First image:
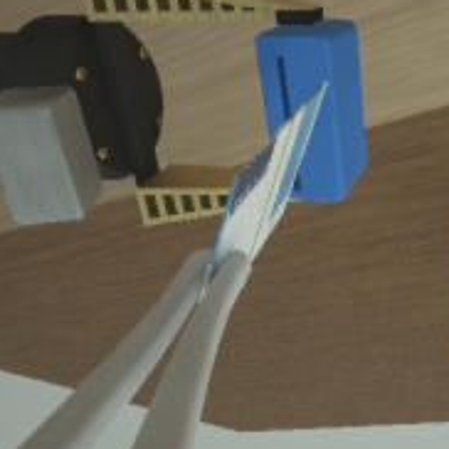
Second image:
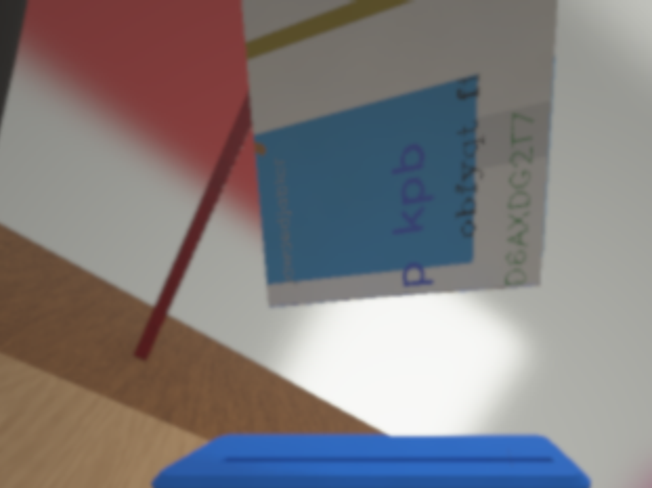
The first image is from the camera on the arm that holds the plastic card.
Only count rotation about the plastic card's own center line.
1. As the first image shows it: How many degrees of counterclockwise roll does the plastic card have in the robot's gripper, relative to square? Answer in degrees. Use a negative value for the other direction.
-23
